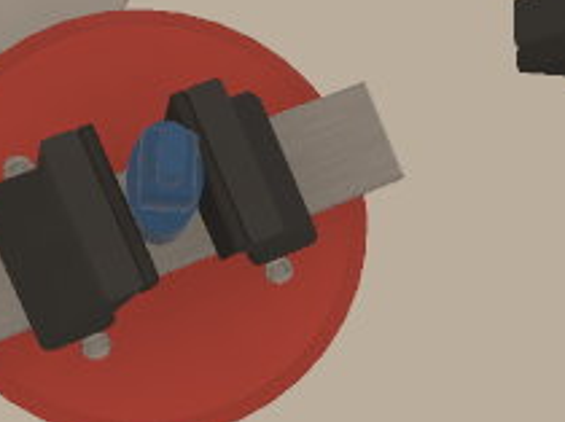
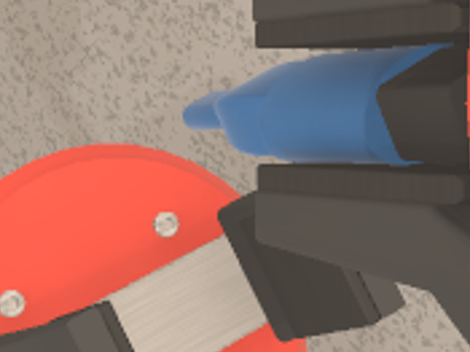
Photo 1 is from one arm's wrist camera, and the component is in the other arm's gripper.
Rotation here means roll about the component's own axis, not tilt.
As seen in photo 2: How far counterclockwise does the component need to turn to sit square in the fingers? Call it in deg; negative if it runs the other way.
-25
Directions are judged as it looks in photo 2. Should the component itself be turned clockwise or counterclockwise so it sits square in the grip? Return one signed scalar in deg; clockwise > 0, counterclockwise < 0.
25
